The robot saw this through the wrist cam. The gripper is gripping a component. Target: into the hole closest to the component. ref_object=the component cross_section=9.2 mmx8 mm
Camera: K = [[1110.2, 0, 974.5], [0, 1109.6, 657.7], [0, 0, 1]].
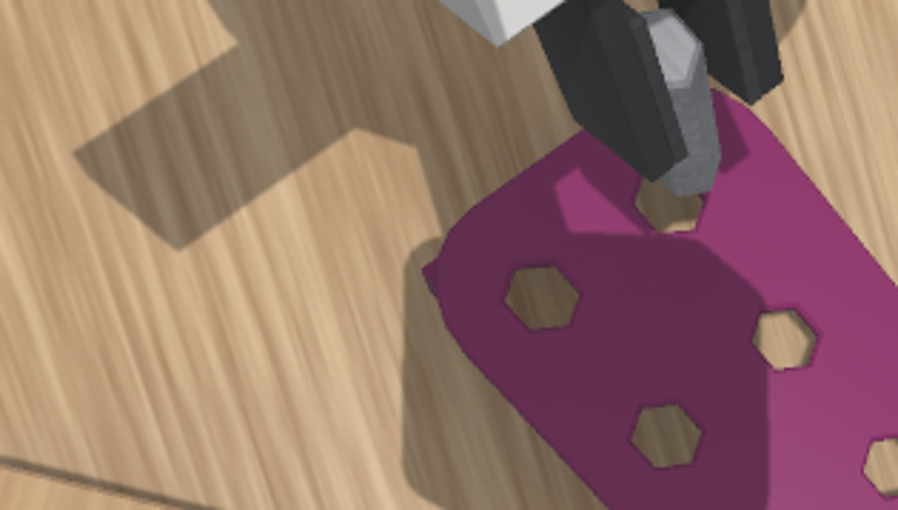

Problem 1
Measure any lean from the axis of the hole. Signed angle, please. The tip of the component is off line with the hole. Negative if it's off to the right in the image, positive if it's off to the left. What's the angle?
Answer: -9°
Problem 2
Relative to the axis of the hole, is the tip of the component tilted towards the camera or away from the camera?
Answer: Away
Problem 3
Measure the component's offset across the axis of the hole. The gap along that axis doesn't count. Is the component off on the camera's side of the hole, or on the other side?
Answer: the camera's side
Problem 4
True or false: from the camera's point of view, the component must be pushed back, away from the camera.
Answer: True
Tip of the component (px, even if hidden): (686, 164)
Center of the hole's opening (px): (669, 199)
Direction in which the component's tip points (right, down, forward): [-0.16, -0.06, 0.98]
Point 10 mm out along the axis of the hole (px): (675, 169)
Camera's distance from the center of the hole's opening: 17.7 cm
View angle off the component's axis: 20 degrees
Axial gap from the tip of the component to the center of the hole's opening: 14.7 mm
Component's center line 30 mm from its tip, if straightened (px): (712, 40)
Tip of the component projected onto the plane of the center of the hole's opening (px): (677, 209)
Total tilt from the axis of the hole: 11 degrees
